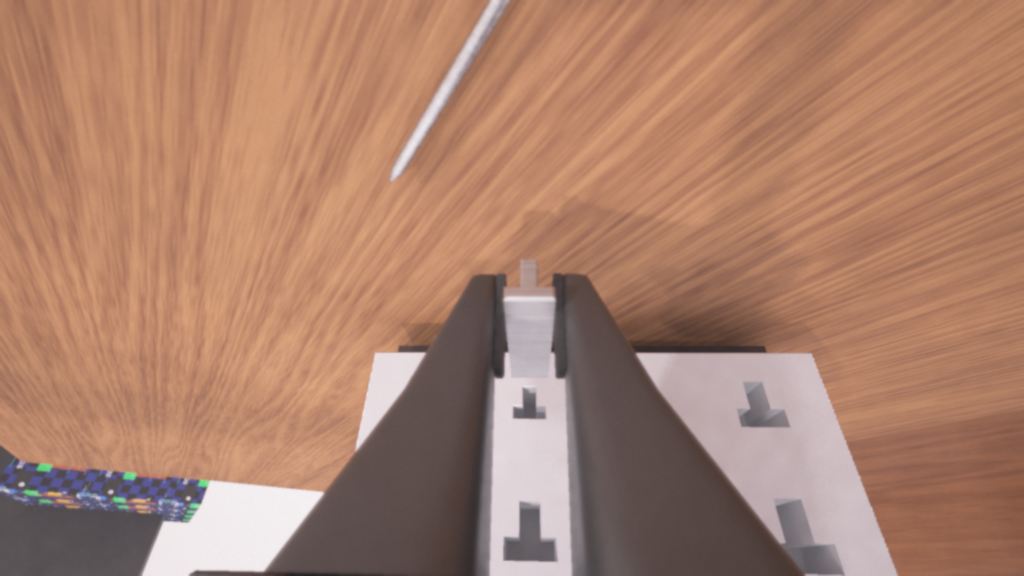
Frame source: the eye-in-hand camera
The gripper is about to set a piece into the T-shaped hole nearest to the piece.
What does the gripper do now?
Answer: It's lined up and straight, so slide it straight in.

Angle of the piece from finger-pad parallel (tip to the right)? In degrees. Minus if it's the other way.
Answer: 0

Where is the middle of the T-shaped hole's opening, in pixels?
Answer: [529, 402]

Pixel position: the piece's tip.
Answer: [529, 361]

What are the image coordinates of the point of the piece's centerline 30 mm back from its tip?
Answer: [529, 303]

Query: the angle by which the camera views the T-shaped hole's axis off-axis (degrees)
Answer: 19 degrees

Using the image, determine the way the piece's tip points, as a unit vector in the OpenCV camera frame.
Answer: [0.04, 0.55, 0.84]

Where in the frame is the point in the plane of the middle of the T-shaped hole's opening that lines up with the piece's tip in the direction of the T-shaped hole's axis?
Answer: [529, 402]

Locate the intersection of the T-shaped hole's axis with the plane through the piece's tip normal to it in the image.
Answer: [529, 361]
